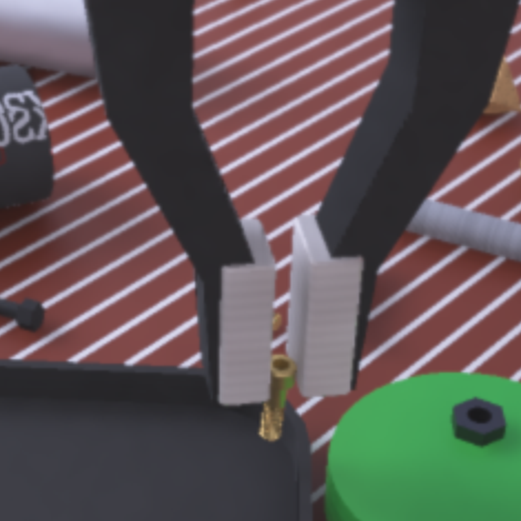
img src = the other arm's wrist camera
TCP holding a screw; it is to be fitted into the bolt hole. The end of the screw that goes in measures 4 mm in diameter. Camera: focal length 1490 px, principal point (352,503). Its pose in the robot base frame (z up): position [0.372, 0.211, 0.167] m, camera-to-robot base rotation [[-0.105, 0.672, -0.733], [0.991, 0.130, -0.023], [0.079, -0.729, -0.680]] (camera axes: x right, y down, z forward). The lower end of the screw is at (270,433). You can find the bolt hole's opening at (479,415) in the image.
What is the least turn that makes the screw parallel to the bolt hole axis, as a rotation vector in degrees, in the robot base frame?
[5, -4, 0]
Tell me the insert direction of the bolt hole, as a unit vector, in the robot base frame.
[0.00, 0.00, -1.00]
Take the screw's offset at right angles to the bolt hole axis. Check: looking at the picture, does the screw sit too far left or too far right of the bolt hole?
Too far left
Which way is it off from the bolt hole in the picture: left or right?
Left
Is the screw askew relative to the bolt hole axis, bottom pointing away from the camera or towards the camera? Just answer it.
Away
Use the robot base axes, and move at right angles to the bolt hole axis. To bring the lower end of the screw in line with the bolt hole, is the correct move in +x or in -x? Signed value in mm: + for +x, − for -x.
-14.6
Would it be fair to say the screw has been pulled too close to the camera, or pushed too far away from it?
pulled
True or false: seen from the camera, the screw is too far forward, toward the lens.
True
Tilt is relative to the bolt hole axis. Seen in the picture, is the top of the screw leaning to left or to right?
right
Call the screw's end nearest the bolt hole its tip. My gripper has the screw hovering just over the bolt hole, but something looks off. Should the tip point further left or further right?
Further right.
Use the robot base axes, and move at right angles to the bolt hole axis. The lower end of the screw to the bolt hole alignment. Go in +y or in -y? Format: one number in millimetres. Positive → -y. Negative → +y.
-41.0
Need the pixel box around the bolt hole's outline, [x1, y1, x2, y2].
[467, 407, 492, 423]
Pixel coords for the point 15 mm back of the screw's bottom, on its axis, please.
(278,378)
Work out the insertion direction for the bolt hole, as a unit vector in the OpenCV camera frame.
[-0.08, 0.73, 0.68]
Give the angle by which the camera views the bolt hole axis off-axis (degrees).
51.2°
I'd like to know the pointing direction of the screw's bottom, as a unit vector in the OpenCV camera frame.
[-0.15, 0.66, 0.73]
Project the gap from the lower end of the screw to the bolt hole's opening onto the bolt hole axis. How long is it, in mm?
0.3 mm
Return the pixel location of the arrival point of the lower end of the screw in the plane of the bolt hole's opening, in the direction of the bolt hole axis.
(269,435)
